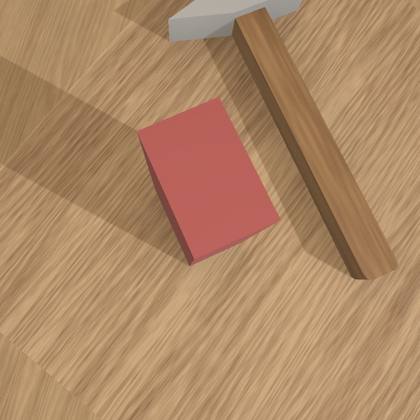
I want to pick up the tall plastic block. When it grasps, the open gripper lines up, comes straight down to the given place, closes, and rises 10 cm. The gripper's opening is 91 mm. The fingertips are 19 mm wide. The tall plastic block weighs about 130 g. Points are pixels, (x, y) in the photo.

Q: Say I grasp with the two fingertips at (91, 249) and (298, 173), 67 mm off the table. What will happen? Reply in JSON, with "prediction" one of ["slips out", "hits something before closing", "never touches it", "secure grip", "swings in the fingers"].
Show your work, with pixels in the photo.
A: Way in: clear.
The fingers overlap it by 26 mm from their tips.
Width at the pads: 33 mm
Once gripped, the pads press on it head-on.
Weight: about 130 g
Center of mass: (200, 200), 7 mm horizontally from the middle of where it's gripped
The pads can hold that.
Answer: {"prediction": "secure grip"}
